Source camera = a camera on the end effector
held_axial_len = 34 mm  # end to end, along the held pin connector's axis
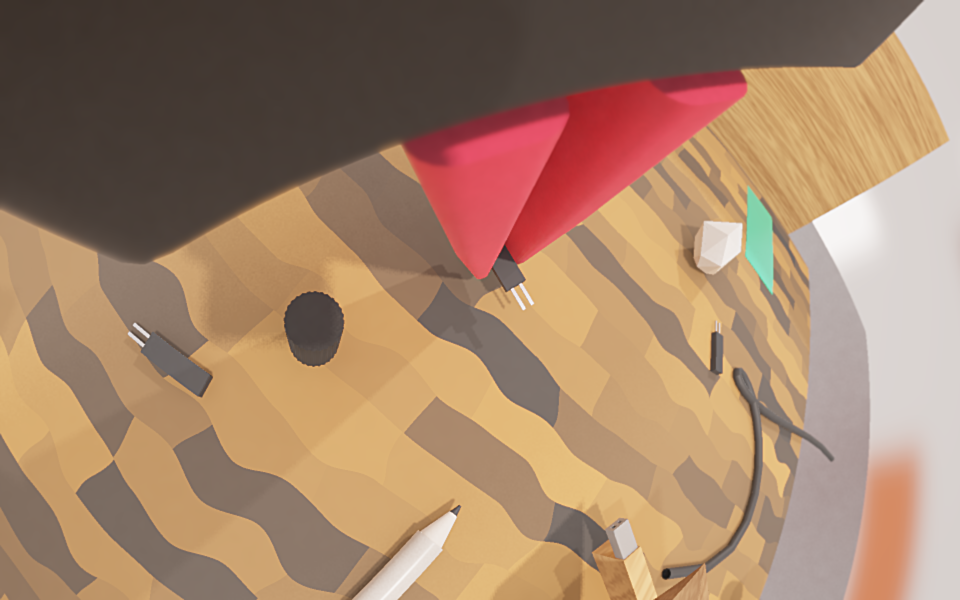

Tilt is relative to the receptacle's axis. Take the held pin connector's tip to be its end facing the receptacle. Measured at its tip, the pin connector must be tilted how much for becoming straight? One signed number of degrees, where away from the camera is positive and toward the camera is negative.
-7°
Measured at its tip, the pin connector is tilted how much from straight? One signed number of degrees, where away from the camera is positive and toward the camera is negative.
+7°
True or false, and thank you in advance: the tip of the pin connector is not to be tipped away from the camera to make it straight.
True
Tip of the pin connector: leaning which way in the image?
Right
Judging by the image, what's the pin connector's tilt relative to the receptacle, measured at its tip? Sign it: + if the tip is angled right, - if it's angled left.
8°
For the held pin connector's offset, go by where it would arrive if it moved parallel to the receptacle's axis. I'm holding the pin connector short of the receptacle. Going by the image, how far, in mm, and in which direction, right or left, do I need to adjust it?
1 mm, right
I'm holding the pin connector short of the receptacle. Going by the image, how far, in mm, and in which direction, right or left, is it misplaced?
1 mm, left
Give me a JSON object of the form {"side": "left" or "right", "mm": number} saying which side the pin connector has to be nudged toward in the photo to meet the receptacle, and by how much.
{"side": "right", "mm": 1}
